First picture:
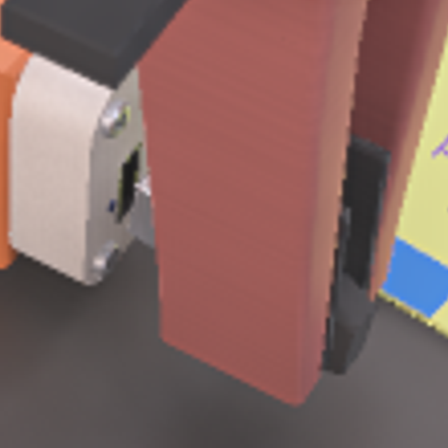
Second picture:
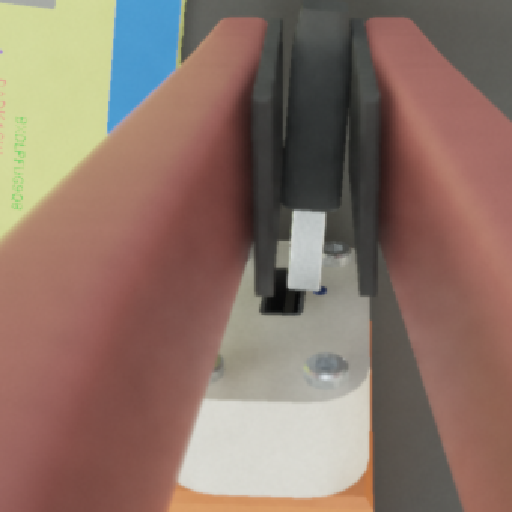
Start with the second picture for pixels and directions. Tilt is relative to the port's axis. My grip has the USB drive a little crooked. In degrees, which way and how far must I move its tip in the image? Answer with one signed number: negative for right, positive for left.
-5°
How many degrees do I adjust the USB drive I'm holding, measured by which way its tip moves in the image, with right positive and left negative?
5°
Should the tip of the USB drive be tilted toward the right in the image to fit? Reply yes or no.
yes
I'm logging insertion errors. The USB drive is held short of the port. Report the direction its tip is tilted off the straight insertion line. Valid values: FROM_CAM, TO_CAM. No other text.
TO_CAM
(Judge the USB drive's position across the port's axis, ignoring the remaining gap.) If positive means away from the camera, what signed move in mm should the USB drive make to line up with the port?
+1.6 mm
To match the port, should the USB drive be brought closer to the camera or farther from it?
Farther
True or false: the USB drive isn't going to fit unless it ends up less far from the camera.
False
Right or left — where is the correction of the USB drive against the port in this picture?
Left
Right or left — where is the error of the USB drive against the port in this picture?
Right
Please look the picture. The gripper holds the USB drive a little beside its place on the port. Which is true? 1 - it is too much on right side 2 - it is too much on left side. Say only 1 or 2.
1
